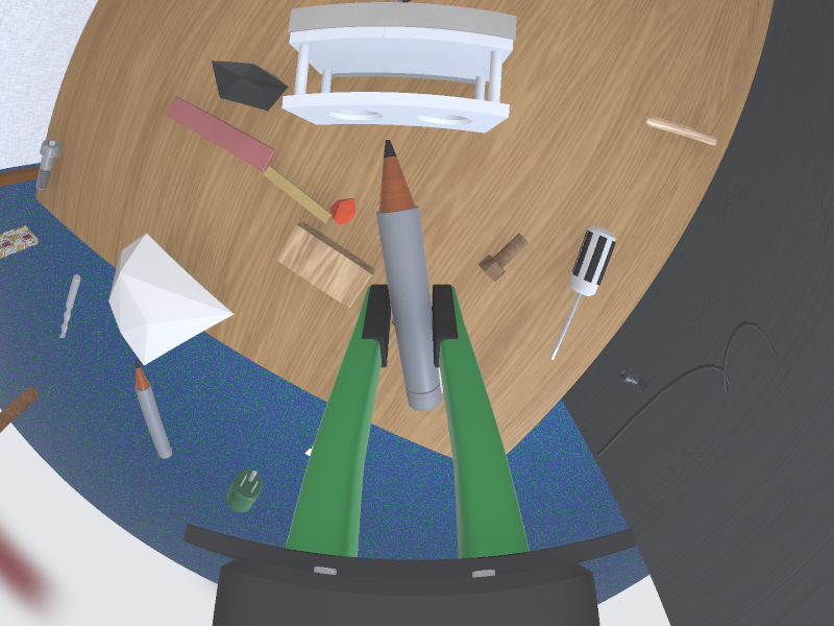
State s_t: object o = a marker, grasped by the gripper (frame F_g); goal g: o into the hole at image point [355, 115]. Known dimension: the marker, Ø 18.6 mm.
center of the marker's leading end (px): (387, 140)
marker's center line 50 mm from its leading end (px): (403, 253)
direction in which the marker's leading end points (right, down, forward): [-0.12, -0.91, -0.40]
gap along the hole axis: 13.9 mm
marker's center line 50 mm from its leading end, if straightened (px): (381, 255)

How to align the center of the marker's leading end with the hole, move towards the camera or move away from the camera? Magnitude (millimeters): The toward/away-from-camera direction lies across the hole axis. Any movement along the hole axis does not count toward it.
Can't tell exactly from this view: probably between 13.0 mm away and 24.0 mm away. I'd look again from closer, or from another side.

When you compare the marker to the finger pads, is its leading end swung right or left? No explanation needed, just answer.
left
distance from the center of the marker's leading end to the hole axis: 24.1 mm
